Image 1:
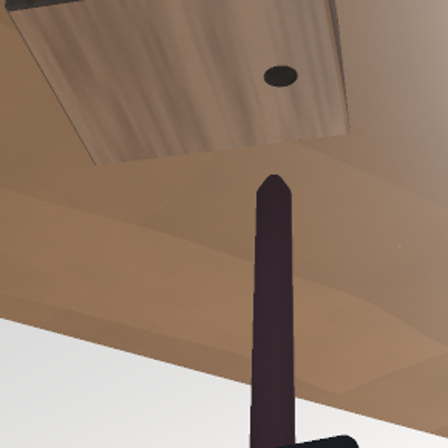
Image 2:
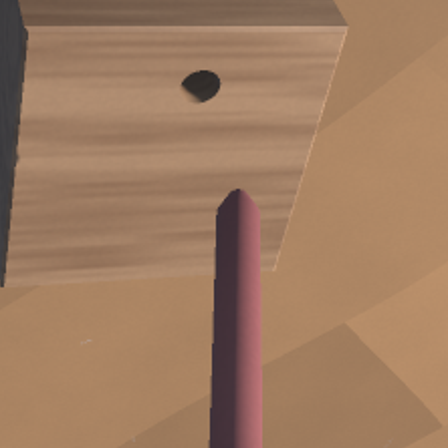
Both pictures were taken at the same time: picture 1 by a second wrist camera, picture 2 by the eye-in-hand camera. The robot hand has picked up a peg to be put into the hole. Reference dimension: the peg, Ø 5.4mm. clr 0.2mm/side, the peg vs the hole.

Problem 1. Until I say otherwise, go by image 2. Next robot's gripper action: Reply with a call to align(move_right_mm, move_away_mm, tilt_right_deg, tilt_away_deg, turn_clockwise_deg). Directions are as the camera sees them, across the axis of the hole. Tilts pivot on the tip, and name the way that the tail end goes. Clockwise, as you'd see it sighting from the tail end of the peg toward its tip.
align(0.6, -1.9, 14, 7, 0)
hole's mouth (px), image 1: [280, 76]
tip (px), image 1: [274, 180]
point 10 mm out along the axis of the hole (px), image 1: [283, 124]
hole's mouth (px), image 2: [200, 87]
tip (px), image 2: [238, 196]
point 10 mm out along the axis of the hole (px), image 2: [218, 133]
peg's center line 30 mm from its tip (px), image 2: [236, 383]
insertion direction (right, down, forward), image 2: [-0.23, -0.64, 0.73]
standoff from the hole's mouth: 20.2 mm
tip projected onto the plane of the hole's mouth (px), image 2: [200, 98]
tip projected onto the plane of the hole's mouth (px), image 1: [269, 79]
